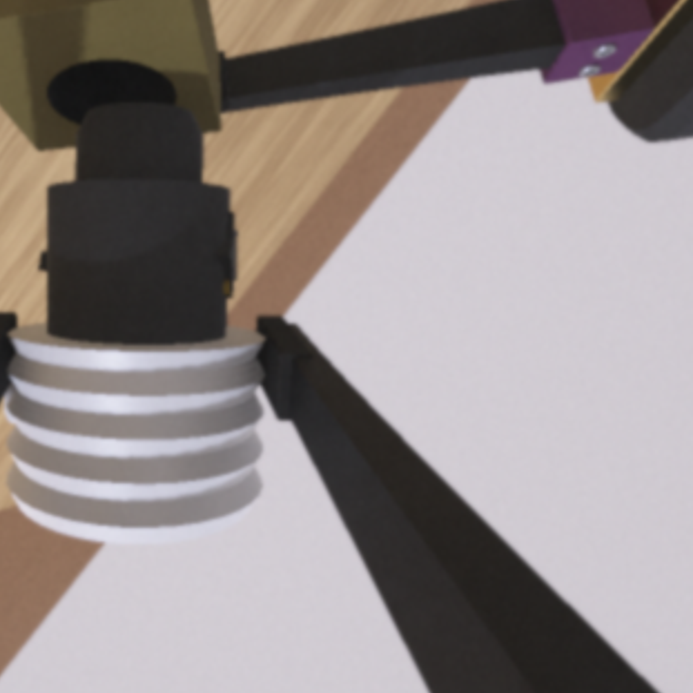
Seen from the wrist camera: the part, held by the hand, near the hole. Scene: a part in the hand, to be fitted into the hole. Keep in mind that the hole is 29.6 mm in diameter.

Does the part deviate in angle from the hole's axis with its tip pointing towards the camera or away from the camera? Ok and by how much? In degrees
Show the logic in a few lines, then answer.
If it were straight, the part would be seen about 60° from end-on
It's seen about 77° from end-on
Its back end leans 77 - 60 = 17° away from the camera, so its tip points towards the camera
Answer: 17 degrees towards
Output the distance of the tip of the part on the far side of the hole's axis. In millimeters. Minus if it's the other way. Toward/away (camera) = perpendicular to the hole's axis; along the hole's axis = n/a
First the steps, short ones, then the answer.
Tip at (140, 115), hole at (111, 98)
Gap along the axis ≈ 3.8 mm
Pushed straight in, it lands at (140, 100)
Its miss has a component of 1.6 px away from the camera
Scale that way ≈ 2.39 px/mm
Offset = 1.6 / 2.39 = 0.7 mm
Answer: 0.7
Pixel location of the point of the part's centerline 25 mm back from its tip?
(138, 225)
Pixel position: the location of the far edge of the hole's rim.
(112, 130)
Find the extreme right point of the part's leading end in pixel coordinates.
(192, 116)
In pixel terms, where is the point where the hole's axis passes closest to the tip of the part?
(111, 113)
